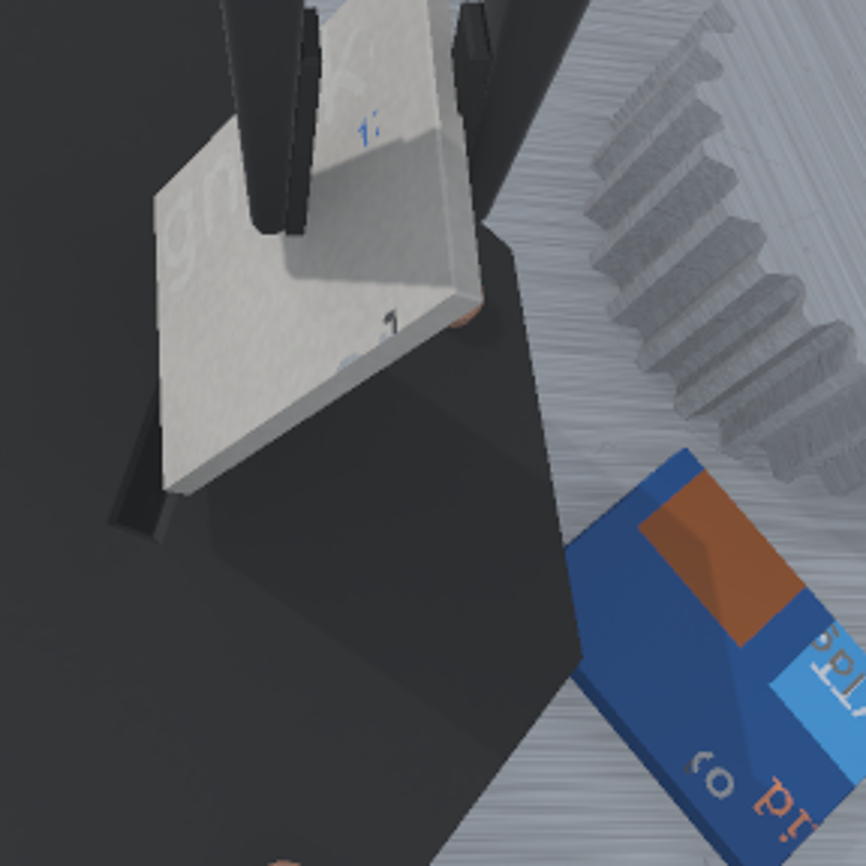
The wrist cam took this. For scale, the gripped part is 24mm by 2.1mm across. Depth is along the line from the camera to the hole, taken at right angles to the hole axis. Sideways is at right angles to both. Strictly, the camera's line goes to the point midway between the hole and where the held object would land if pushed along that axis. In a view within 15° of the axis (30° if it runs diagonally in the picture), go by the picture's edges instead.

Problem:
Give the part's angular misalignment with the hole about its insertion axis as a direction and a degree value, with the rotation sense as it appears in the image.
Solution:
anticlockwise 19 deg
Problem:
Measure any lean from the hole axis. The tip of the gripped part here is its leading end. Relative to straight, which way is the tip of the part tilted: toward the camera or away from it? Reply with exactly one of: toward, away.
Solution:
toward
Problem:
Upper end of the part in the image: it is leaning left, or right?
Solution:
right
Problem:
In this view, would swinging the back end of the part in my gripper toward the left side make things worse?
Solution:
No
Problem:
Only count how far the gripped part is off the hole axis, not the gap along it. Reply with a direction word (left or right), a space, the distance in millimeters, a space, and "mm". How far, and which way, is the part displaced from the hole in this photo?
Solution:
left 2.6 mm
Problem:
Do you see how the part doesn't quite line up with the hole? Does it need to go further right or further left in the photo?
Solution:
It needs to go further right.
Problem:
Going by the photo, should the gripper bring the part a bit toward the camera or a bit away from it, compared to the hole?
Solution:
A bit toward the camera, 1.0 mm.
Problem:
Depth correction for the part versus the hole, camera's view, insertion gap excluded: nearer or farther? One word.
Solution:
nearer
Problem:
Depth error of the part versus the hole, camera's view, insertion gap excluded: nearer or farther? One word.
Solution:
farther
